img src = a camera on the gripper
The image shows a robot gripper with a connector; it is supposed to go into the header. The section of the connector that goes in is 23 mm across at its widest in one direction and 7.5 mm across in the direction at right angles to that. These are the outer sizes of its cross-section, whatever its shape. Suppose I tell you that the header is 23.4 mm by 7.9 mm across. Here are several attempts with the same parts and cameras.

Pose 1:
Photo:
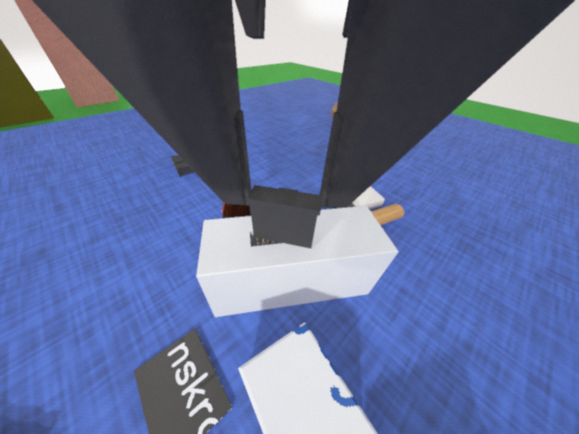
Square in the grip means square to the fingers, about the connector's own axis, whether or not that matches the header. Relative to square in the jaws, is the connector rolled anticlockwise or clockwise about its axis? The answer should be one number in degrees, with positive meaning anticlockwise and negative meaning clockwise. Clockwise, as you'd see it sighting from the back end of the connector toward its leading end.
-11.5
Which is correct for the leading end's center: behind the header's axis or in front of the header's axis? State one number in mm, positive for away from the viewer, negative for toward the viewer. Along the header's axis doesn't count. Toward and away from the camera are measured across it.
-0.4
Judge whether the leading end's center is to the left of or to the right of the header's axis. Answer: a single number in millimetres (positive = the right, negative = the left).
2.0
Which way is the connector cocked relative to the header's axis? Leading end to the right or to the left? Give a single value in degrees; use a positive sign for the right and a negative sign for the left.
1.8
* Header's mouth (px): (278, 235)

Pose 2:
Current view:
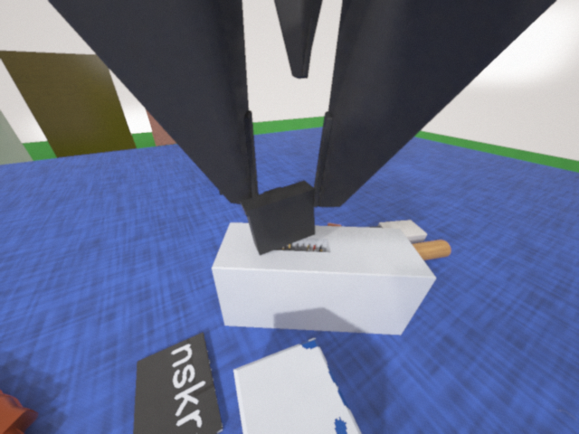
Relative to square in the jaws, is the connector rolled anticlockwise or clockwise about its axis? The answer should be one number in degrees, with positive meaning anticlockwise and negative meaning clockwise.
24.0
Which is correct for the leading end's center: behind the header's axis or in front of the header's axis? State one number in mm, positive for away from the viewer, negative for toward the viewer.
0.0
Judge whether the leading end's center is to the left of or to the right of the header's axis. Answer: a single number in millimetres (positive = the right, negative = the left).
-5.8
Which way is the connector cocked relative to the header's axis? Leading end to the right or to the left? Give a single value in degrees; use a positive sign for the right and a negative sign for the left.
8.4
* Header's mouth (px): (299, 244)

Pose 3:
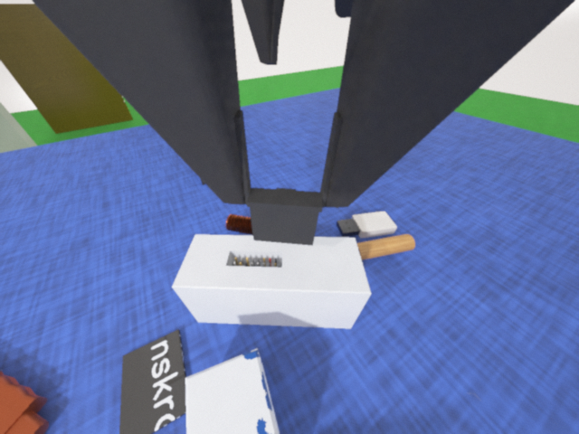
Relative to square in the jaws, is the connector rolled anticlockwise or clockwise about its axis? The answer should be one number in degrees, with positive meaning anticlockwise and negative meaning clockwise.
-3.5
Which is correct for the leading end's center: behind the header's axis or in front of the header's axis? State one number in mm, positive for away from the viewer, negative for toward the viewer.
1.8
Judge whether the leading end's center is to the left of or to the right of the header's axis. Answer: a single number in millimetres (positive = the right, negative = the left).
12.7
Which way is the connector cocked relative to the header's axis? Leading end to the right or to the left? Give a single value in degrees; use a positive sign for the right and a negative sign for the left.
-1.5
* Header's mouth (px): (254, 258)

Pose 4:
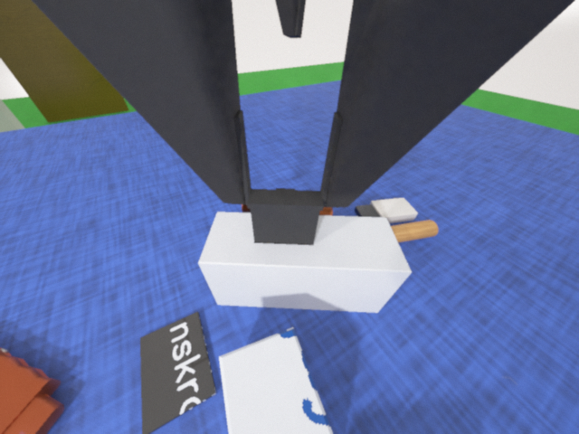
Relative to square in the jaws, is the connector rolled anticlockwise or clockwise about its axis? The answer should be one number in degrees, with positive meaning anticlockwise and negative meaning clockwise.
0.0
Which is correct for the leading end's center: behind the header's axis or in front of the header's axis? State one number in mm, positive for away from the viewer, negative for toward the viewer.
0.0
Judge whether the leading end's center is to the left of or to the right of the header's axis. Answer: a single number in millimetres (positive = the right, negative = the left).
0.0
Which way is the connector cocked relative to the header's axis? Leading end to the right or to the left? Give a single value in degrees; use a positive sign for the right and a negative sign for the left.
0.0
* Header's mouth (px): (284, 236)

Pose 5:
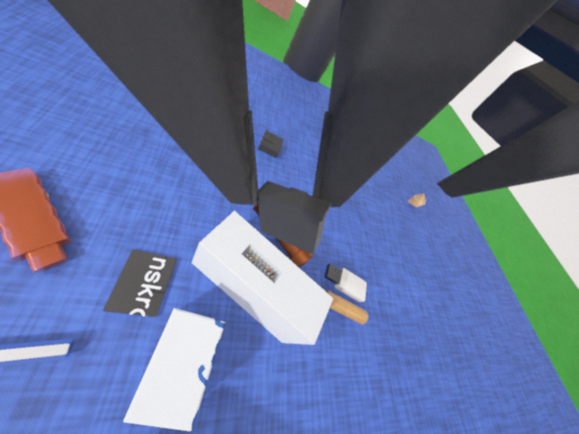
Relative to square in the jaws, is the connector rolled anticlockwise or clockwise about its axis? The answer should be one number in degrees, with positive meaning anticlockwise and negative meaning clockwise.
-26.8
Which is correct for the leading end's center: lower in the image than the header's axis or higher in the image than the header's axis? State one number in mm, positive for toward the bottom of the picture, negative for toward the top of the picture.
-1.3
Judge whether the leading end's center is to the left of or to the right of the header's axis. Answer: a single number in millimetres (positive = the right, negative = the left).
-1.6
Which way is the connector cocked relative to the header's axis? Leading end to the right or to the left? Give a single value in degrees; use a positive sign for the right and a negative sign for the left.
24.0
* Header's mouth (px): (262, 263)
